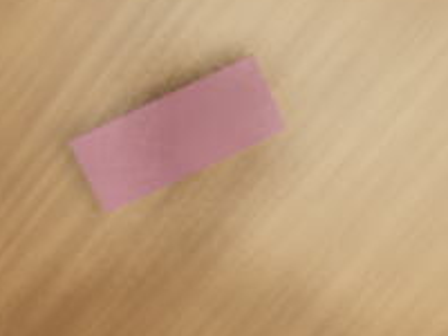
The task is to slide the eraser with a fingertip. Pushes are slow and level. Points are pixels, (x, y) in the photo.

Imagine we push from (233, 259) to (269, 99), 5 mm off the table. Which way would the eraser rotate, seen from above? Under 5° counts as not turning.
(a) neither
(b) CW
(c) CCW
c
